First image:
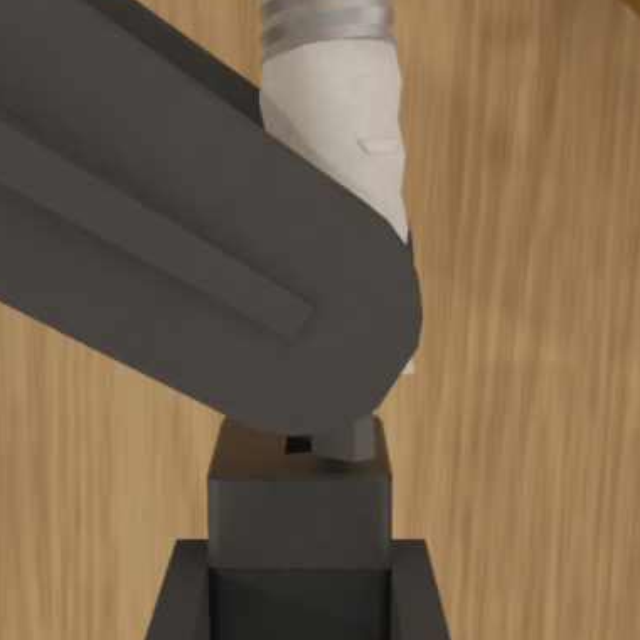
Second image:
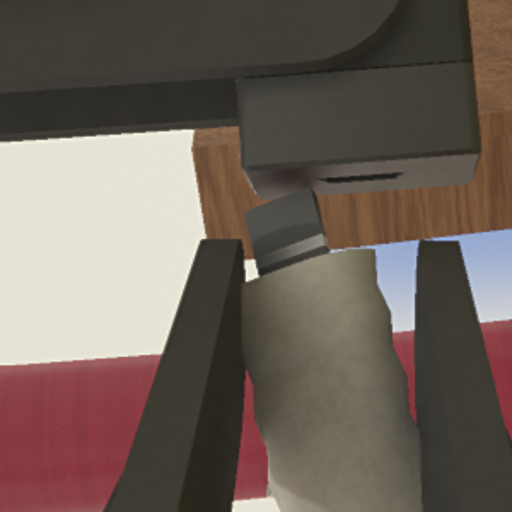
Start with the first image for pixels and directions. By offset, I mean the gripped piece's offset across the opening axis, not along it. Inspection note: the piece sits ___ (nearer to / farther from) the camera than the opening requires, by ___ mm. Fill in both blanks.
Nearer to, 7.3 mm

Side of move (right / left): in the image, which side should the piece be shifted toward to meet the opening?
Left

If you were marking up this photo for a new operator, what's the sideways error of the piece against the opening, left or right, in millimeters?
Right, 3.7 mm

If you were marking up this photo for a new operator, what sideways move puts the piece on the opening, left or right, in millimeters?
Left, 3.7 mm

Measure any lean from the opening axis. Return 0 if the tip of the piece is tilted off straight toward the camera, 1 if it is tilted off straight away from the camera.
0

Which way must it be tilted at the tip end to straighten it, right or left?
left

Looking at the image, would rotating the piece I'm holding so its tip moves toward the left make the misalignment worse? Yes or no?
No
